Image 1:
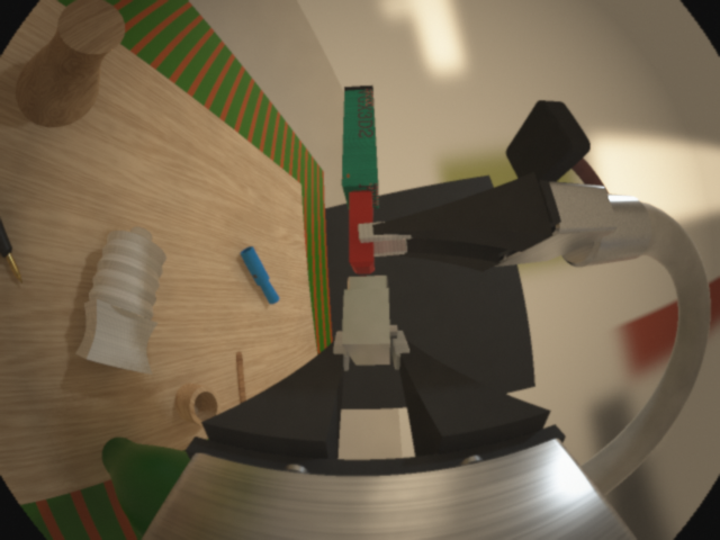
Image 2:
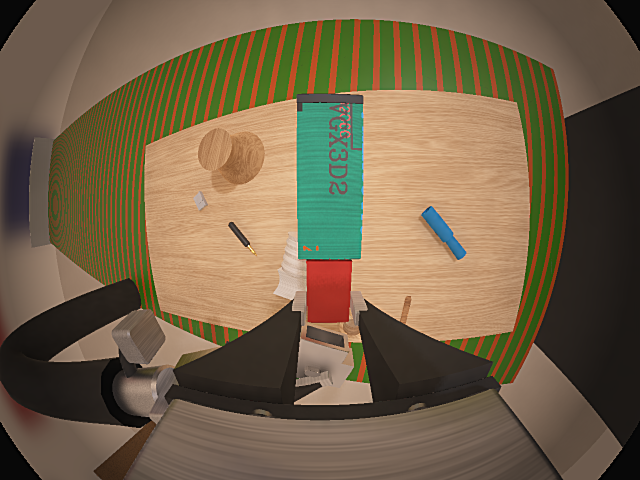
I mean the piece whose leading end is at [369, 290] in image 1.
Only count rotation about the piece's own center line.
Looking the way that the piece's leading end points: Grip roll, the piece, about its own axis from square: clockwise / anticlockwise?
Anticlockwise

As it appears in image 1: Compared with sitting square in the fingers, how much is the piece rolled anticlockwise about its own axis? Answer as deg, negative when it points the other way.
6

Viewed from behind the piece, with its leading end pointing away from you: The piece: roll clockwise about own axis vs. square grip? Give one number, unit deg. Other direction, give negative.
-6

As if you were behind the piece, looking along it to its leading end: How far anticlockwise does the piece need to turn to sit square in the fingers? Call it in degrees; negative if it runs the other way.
-6
